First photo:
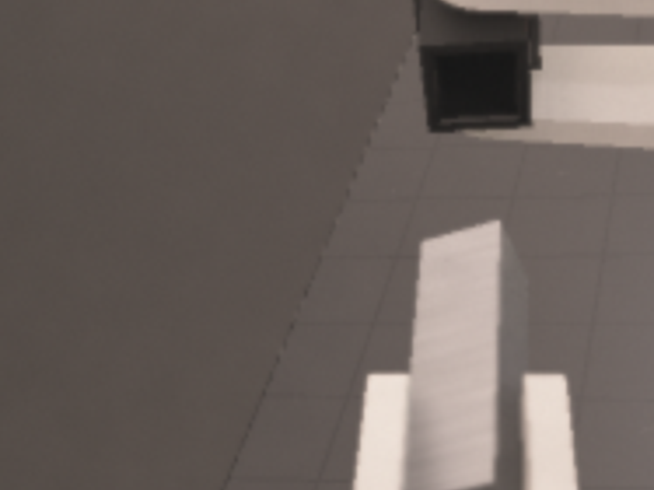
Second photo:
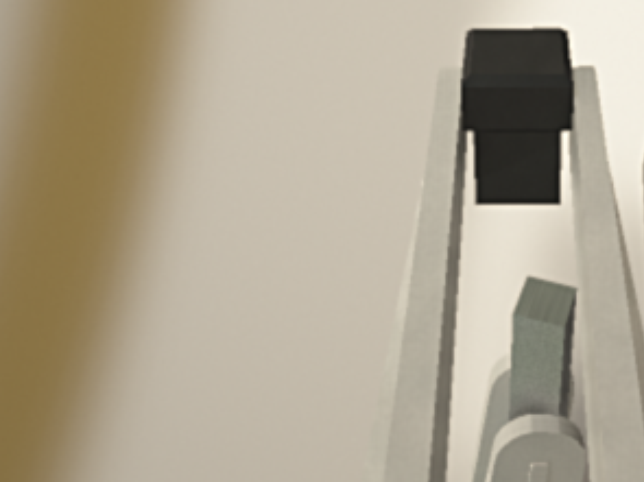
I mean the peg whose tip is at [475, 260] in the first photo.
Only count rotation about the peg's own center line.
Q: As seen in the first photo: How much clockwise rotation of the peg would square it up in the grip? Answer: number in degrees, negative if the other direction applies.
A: 21
